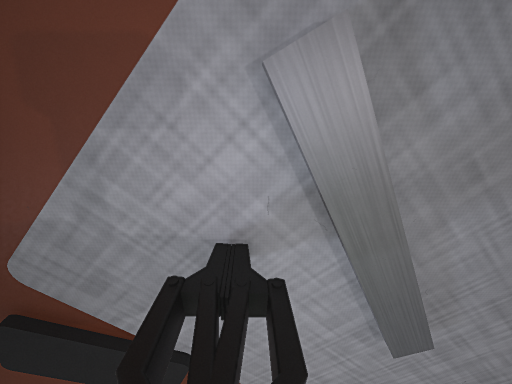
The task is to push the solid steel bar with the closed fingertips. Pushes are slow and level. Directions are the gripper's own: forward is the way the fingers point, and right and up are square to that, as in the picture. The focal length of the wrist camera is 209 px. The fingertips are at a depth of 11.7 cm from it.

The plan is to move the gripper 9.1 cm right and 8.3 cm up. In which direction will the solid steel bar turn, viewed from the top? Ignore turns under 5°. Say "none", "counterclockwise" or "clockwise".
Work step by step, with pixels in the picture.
The push goes from (232, 254) to (462, 98).
In the picture, it goes mostly right.
The center of mass is at (374, 249).
The push's line passes above the center of mass.
Pushing right, above the center of mass, turns it clockwise.
Answer: clockwise
